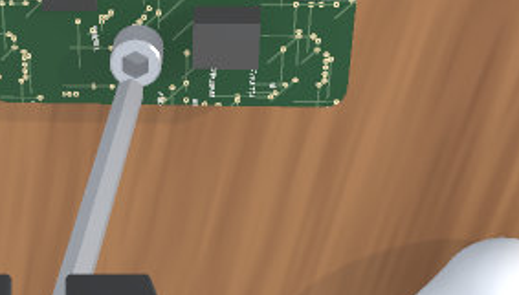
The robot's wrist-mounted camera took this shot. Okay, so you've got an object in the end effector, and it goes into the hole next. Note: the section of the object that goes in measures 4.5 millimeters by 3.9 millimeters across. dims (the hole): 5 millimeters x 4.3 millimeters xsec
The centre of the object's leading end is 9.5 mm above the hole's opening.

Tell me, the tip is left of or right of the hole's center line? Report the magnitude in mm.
0.0 mm
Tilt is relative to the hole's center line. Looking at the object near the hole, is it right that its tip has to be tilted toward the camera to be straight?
No
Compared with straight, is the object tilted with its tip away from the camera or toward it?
It's tilted with its tip toward the camera.
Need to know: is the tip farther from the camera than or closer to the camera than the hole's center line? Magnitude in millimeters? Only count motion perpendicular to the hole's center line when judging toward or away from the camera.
0.2 mm closer
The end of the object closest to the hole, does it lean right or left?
It leans right.
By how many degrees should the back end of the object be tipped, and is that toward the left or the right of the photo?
4°, toward the right.
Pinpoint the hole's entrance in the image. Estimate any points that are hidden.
x=135, y=64
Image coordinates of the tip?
x=131, y=89
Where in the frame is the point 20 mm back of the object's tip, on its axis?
x=110, y=159
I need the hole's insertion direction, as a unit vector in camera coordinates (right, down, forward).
[0.14, -0.58, 0.80]
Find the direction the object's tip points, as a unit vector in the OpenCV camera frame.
[0.21, -0.63, 0.75]
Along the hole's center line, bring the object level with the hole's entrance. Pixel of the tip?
x=135, y=63
